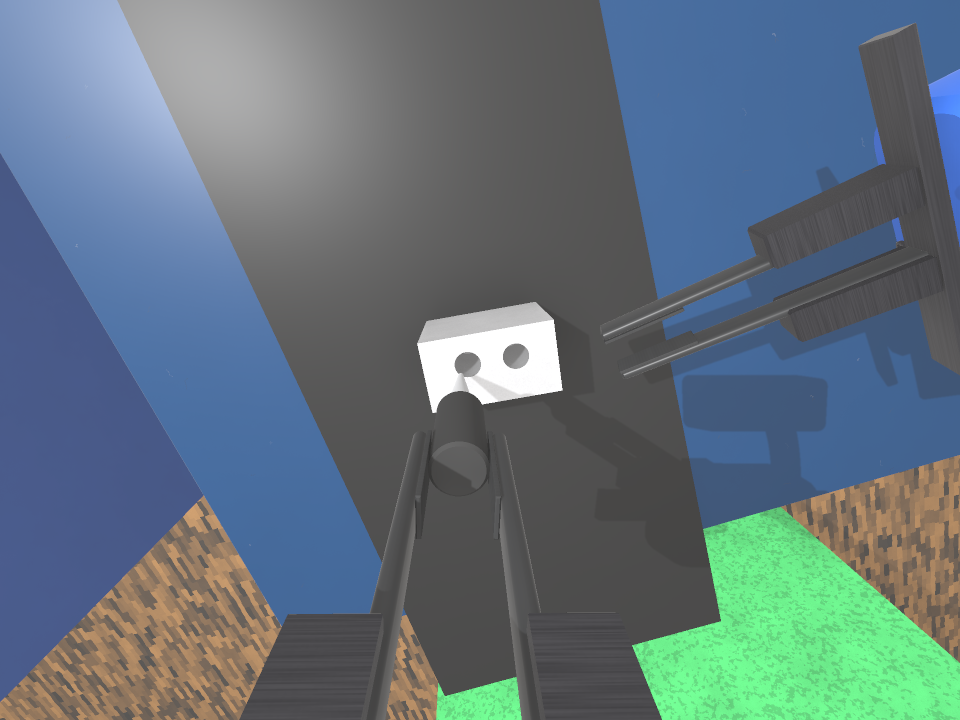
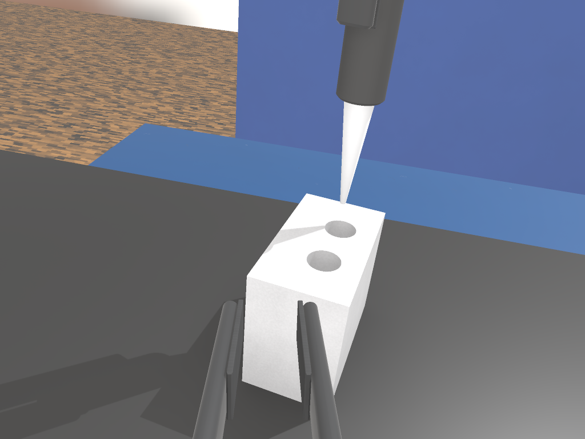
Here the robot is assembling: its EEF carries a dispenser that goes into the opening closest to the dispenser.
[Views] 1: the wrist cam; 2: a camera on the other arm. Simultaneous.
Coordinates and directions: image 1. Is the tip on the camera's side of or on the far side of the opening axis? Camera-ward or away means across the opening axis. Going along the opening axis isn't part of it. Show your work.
Image 1: tip at (460, 375), opening at (467, 364)
Image 2: tip at (342, 202), opening at (340, 228)
Let g be the gap along the axis, d the offset away from image 1's camera, and s the offset to the right in image 1
s ≈ -3.3 mm
In image 1 it looks 4.8 mm out along the axis: 0.3 g + 0.95 d + 0.02 s = 4.8
In image 2 it looks 10.5 mm out along the axis: 0.85 g + 0.18 d - 0.5 s = 10.5
Solving: g = 10.0 mm, d = 2.0 mm
Answer: far side
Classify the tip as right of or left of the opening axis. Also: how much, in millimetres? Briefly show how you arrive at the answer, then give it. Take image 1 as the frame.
Tip at (460, 375), opening at (467, 364)
Gap along the axis ≈ 10.1 mm
Pushed straight in, it lands at (461, 368)
Its miss has a component of 6.7 px left
Scale that way ≈ 2.06 px/mm
Offset = 6.7 / 2.06 = 3.3 mm
Answer: left, 3.3 mm
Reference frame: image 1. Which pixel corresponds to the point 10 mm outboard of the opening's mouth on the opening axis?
(467, 371)
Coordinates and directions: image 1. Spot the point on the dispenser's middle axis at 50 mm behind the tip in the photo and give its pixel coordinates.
(460, 420)
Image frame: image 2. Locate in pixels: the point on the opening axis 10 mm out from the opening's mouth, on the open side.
(344, 207)
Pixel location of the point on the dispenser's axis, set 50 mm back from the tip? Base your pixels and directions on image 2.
(363, 78)
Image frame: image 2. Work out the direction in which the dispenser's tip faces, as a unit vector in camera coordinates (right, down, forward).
[-0.09, 0.84, 0.53]
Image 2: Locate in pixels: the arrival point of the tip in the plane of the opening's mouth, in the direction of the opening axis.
(339, 223)
